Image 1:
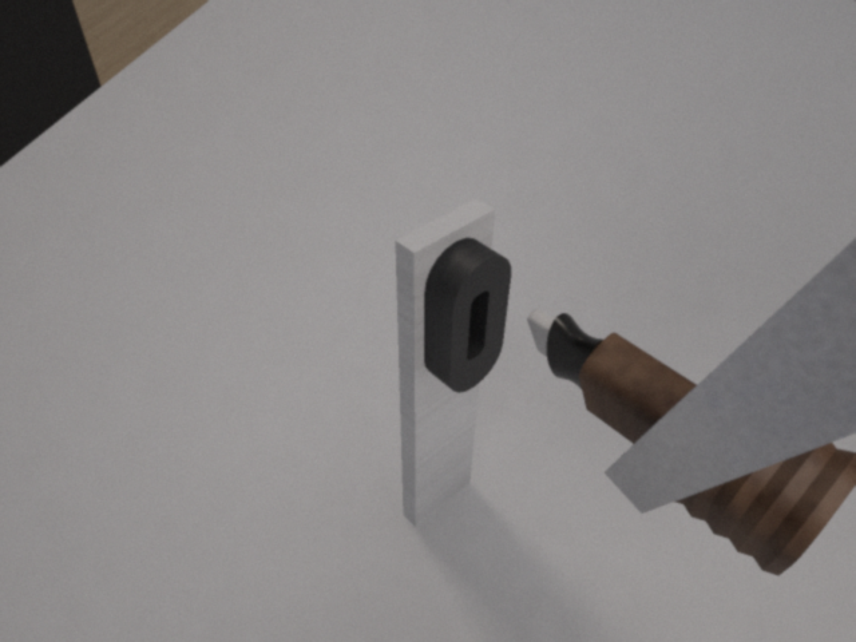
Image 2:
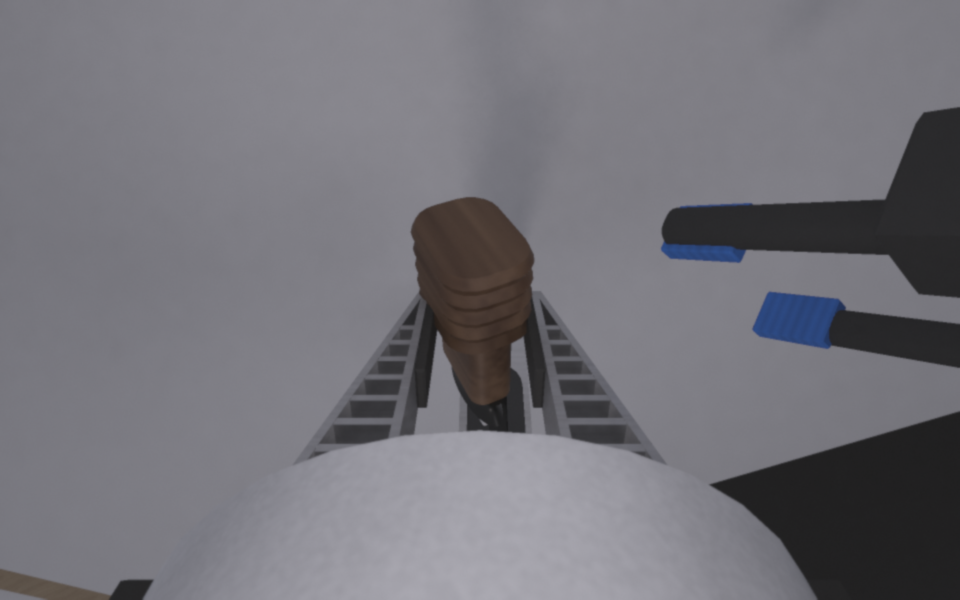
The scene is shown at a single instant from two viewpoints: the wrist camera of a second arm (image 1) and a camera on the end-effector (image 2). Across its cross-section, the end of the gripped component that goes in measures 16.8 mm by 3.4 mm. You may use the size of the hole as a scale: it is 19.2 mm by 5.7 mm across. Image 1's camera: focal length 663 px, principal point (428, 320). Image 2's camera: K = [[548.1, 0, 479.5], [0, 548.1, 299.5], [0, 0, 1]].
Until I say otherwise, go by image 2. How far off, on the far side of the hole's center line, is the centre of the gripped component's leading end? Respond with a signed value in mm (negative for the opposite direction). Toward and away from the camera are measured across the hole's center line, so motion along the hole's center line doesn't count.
-2.8
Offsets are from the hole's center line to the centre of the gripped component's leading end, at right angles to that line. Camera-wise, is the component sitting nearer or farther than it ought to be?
nearer
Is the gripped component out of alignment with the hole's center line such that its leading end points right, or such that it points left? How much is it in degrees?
0.8° right
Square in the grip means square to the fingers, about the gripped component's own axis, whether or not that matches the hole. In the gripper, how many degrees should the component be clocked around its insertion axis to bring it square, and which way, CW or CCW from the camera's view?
25.2° CW
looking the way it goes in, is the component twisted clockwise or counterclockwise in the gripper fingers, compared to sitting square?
counterclockwise
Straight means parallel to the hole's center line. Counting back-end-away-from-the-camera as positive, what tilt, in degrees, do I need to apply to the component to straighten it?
-1.9 degrees
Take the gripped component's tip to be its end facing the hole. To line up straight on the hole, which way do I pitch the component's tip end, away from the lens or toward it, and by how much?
Away from the lens, 1.9°
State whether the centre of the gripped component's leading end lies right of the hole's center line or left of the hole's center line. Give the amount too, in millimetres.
6.5 mm left
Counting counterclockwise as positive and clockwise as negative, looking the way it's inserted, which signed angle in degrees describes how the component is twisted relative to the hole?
25.2°
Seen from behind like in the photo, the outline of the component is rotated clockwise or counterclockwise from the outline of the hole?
counterclockwise
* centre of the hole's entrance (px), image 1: (477, 326)
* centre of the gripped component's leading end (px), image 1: (537, 329)
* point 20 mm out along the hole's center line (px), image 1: (548, 376)
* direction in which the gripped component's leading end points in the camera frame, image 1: [-0.69, -0.52, 0.51]
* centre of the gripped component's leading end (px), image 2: (476, 403)
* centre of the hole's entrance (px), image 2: (498, 415)
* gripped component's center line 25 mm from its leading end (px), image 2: (474, 346)
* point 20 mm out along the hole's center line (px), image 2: (499, 377)
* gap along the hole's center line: 11.0 mm
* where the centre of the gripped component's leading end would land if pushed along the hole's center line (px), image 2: (477, 423)
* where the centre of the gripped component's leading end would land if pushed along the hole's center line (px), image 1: (499, 304)
